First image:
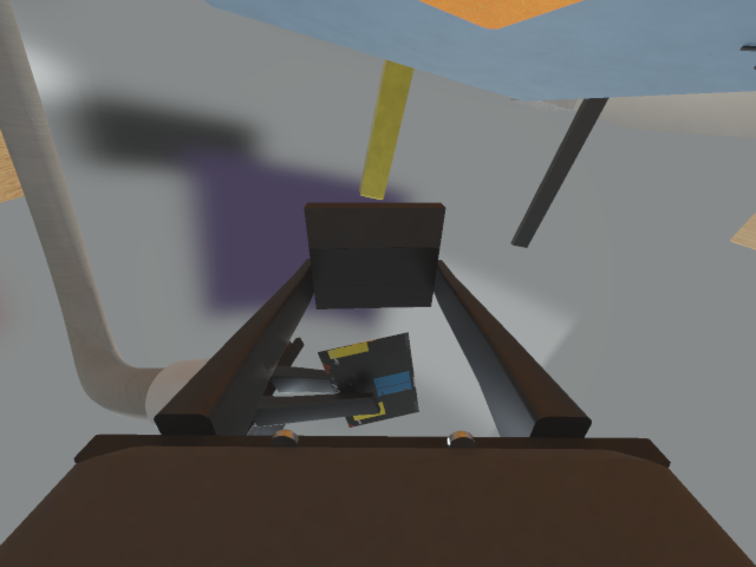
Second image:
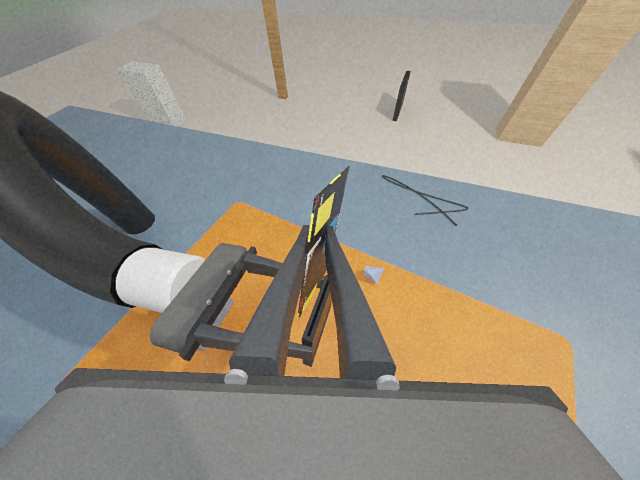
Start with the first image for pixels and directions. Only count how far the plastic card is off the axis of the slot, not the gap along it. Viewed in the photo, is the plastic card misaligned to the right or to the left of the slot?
Left
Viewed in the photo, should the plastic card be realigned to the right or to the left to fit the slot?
Right
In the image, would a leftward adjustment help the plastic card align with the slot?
No
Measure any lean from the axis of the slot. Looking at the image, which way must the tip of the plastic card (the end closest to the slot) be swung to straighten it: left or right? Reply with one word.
right
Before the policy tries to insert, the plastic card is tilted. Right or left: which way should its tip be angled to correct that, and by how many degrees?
Right, 10 degrees
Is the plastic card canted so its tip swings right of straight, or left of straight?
Left
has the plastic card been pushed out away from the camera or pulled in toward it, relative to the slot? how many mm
pulled in toward the camera, 3.7 mm
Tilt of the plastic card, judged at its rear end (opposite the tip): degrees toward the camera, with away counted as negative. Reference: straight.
-4°
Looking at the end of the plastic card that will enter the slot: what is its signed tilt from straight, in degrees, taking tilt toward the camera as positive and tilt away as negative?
4°
